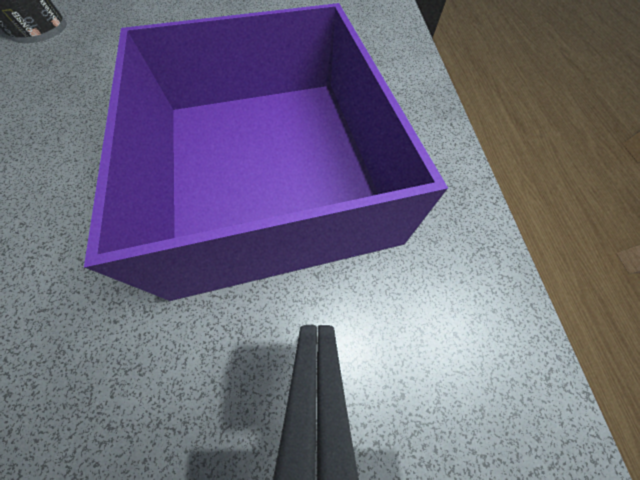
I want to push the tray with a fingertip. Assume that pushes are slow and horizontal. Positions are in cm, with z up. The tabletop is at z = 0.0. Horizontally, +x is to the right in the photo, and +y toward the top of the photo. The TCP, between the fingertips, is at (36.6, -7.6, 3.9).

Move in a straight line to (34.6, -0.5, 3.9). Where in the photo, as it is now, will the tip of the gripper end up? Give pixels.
(279, 181)

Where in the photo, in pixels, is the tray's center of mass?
(266, 147)

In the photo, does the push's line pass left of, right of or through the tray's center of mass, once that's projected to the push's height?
Through it

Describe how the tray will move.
It slides along with almost no turn.

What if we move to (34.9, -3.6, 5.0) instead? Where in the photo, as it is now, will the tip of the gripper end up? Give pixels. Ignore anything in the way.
(276, 225)

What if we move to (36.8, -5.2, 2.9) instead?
(322, 276)

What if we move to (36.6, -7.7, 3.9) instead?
(317, 331)

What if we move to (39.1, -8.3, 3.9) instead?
(384, 347)

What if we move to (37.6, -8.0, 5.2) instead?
(347, 338)

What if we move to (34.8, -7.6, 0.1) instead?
(282, 336)
